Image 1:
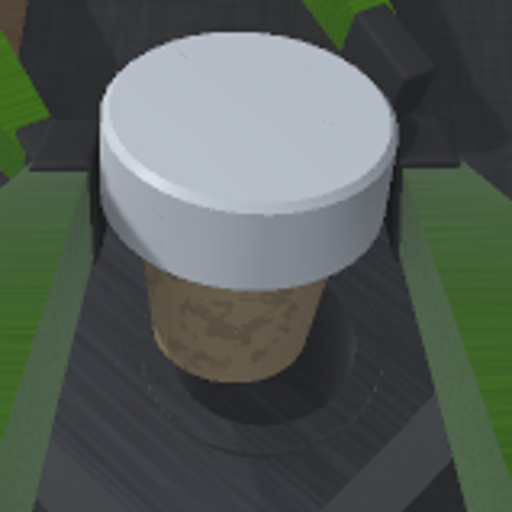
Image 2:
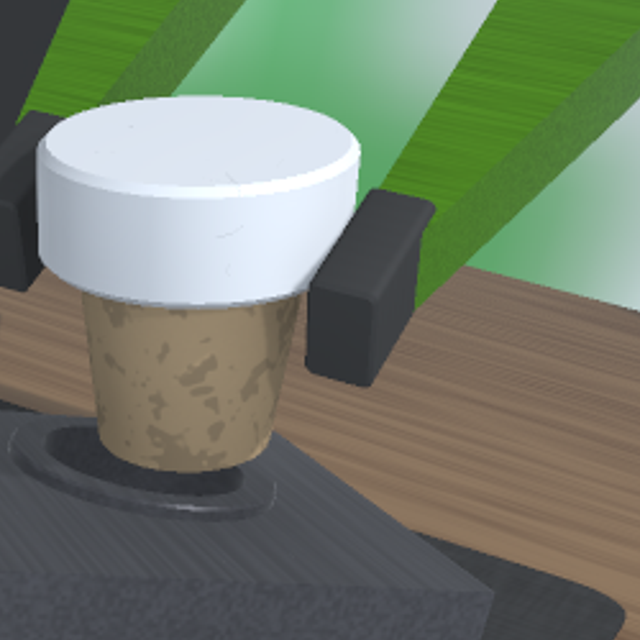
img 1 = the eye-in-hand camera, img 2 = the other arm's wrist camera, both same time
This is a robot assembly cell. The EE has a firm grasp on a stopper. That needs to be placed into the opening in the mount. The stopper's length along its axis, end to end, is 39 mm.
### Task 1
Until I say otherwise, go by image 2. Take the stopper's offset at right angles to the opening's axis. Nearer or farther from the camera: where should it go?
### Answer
farther
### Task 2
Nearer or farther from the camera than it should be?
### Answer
nearer
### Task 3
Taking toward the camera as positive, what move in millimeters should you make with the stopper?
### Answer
-1.5 mm
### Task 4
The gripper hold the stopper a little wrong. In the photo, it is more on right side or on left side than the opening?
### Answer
Right side
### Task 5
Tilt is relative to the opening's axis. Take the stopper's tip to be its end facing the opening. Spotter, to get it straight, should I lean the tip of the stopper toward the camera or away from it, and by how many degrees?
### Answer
Toward the camera, 11°
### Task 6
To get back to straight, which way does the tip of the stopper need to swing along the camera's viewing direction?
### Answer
Toward the camera
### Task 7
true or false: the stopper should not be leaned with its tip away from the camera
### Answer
true
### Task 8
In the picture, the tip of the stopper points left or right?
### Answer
right
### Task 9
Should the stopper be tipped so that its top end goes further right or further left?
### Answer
right
